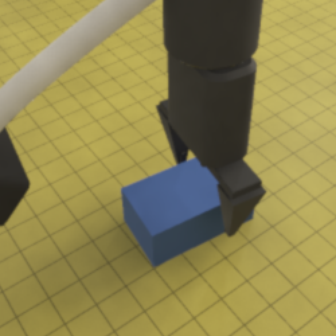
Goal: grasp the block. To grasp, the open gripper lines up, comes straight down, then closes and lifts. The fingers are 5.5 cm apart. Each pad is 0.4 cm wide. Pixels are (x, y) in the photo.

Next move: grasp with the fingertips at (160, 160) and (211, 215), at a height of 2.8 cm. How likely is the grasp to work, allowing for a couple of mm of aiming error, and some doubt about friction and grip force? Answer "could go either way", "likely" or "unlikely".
could go either way
